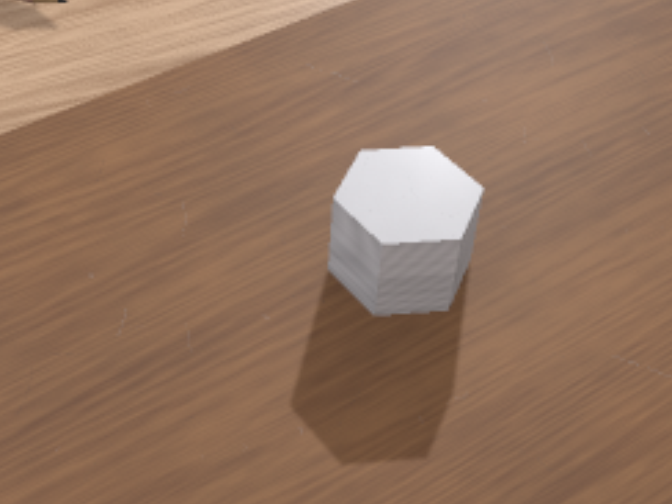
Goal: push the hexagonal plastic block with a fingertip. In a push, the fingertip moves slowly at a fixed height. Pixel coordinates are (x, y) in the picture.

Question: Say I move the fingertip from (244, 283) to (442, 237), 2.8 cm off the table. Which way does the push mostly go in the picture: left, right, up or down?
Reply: right

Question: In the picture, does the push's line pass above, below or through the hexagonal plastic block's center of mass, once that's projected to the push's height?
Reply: Below it

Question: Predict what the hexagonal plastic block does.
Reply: It slides, and turns counterclockwise by about 40° (seen from above).
